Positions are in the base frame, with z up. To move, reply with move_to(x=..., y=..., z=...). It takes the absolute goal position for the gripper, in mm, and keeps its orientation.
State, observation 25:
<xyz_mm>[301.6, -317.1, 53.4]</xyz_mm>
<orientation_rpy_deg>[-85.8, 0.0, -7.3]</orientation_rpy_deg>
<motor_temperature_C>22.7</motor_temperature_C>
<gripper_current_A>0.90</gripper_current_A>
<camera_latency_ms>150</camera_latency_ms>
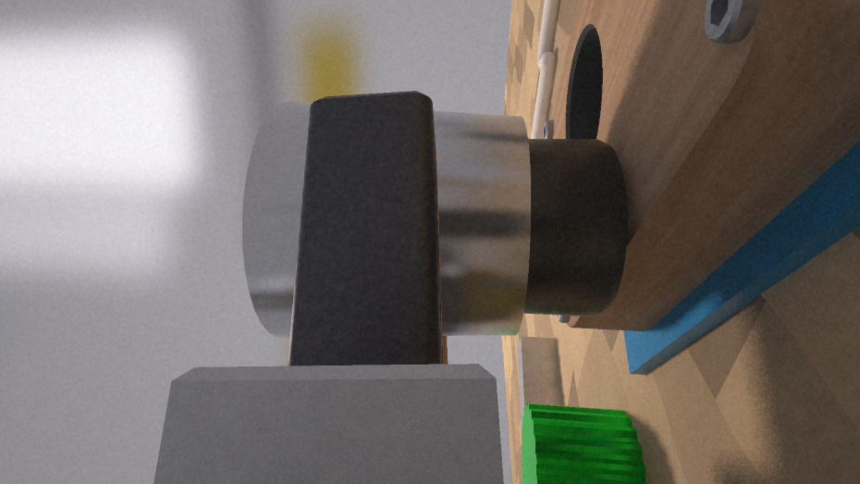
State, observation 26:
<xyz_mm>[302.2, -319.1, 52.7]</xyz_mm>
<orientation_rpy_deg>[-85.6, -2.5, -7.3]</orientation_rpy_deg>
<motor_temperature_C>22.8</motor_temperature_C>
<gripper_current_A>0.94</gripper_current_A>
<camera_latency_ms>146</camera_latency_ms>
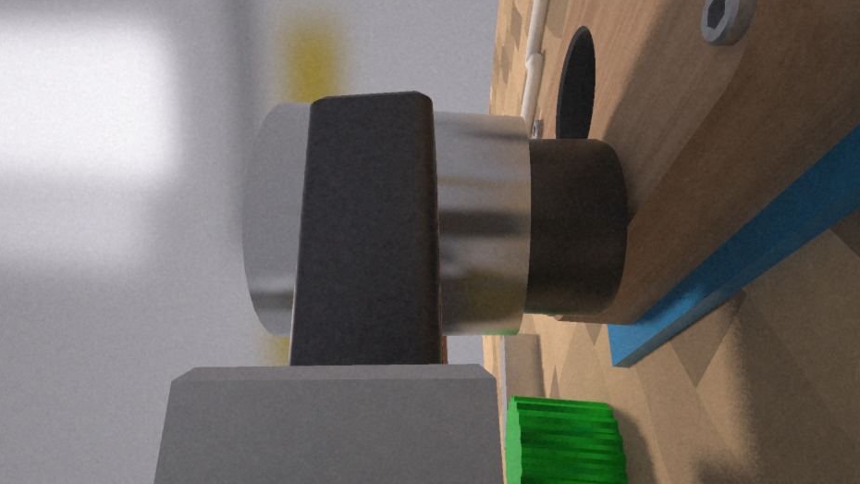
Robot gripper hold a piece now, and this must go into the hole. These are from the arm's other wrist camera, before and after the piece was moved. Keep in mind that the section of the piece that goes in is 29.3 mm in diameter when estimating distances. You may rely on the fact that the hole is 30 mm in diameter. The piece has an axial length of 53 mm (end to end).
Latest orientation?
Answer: [-85.6, -2.5, -7.3]
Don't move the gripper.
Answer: move_to(x=302.2, y=-319.1, z=52.7)
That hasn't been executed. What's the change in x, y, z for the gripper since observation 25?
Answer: [0.6, -2.0, -0.7]
